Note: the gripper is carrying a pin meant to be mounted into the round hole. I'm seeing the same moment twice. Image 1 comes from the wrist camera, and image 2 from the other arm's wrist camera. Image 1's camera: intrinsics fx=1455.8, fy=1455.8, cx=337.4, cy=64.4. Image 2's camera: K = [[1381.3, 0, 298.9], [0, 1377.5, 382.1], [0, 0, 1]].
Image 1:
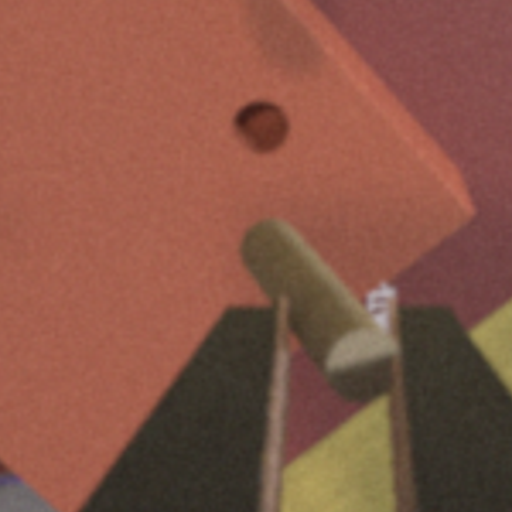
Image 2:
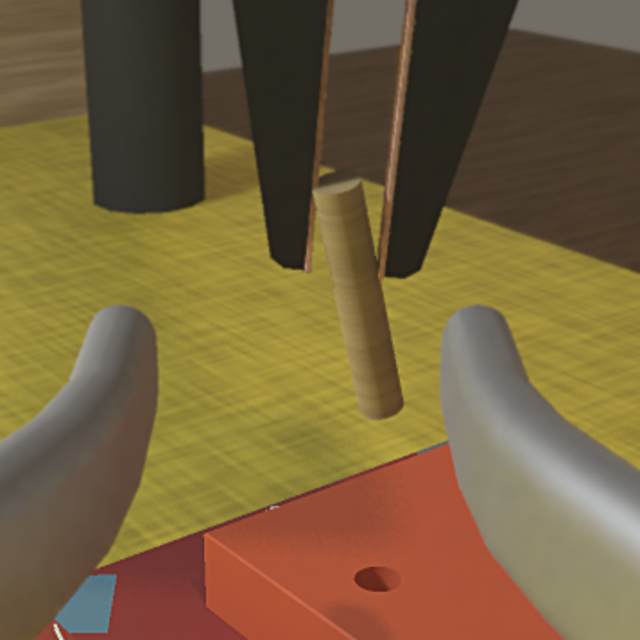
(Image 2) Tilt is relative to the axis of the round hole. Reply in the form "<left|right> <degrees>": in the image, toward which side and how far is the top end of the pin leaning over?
left 10
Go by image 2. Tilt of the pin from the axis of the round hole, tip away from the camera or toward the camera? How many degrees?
Away, 11°
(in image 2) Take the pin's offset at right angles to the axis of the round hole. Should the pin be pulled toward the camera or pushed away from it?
pulled
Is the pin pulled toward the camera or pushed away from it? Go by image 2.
pushed
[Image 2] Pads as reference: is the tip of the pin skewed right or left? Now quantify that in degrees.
Right, 15°
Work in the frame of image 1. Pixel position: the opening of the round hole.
[260, 127]
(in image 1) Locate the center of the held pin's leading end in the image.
[269, 248]
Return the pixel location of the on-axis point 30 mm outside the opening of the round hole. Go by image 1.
[270, 245]
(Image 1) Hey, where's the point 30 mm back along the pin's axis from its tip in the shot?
[349, 347]
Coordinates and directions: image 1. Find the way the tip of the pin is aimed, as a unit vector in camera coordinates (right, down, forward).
[-0.26, -0.15, 0.95]
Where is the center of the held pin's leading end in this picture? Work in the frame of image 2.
[381, 406]
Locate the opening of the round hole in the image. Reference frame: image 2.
[378, 578]
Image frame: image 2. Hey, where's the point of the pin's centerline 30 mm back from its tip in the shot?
[342, 213]
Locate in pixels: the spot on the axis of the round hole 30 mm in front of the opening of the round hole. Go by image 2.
[382, 386]
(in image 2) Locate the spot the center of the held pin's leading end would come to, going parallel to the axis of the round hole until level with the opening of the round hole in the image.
[377, 570]
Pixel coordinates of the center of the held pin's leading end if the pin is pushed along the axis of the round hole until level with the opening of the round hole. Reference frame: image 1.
[261, 146]
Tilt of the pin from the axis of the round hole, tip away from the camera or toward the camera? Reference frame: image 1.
Away
